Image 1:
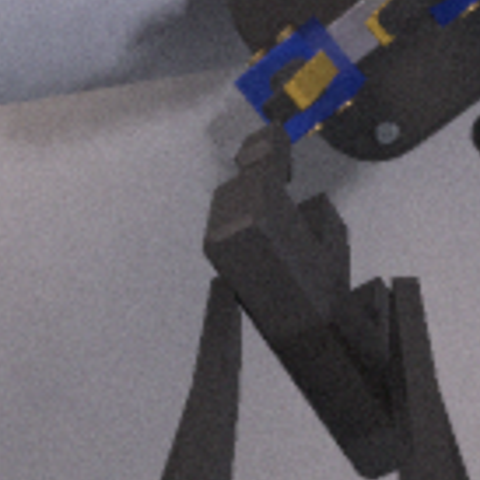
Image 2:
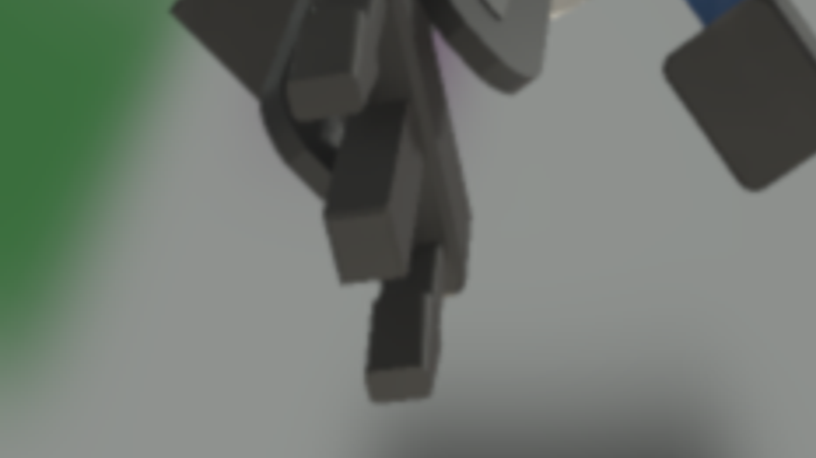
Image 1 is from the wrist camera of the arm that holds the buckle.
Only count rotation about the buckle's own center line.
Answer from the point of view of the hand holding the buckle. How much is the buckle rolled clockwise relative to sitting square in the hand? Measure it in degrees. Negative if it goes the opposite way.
-30

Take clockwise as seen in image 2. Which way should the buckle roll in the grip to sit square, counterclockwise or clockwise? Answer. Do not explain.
Counterclockwise

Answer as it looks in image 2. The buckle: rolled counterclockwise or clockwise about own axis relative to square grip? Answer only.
Clockwise

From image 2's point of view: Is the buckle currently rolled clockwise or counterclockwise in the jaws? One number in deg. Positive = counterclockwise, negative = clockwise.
-30
